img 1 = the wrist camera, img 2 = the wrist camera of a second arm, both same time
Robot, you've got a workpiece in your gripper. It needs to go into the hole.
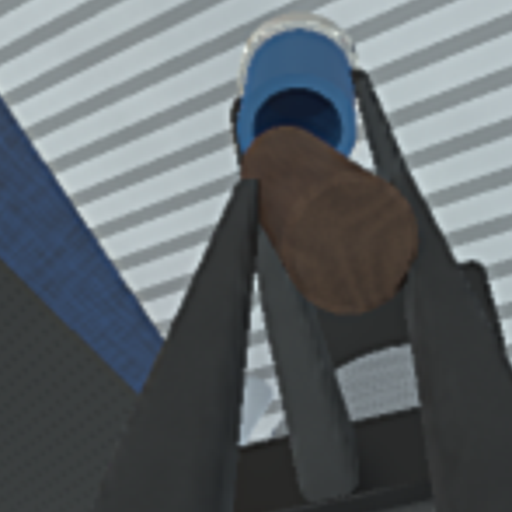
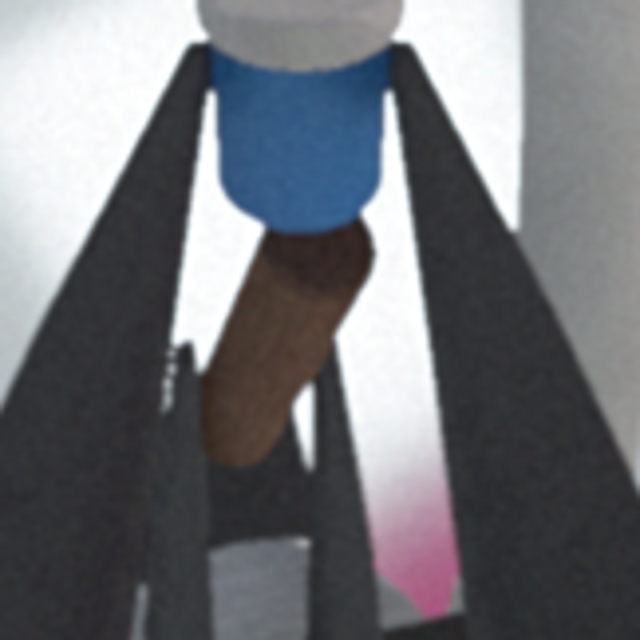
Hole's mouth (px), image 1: [297, 129]
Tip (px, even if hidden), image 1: [284, 172]
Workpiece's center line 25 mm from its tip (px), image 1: [309, 198]
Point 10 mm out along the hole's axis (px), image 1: [296, 157]
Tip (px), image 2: [322, 239]
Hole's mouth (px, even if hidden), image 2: [300, 169]
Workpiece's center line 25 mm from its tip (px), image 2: [275, 333]
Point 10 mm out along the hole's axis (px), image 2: [300, 234]
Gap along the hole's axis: 8 mm
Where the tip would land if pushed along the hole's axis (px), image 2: [323, 186]
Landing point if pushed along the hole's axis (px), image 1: [286, 149]
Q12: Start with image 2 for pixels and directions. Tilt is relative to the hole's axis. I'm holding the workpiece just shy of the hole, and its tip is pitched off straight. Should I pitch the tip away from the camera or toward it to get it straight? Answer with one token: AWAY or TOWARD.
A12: AWAY
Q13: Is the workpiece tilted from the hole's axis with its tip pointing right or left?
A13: Right
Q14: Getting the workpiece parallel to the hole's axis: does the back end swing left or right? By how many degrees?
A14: 14° right
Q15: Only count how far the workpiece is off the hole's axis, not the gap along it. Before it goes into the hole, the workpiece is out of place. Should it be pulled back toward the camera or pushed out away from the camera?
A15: Pushed out
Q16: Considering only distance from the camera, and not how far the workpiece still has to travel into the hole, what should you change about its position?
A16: Move it farther from the camera
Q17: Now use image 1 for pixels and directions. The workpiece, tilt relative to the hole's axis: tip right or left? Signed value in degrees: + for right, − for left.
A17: -8
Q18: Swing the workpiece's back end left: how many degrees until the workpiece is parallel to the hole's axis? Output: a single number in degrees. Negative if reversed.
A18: +8
